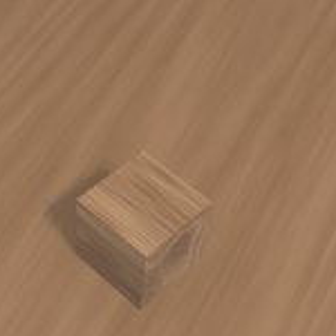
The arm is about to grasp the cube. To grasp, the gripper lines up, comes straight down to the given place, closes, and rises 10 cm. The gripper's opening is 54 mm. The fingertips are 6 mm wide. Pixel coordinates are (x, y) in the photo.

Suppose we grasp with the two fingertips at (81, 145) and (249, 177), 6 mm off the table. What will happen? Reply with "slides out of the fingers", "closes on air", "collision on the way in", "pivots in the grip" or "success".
closes on air
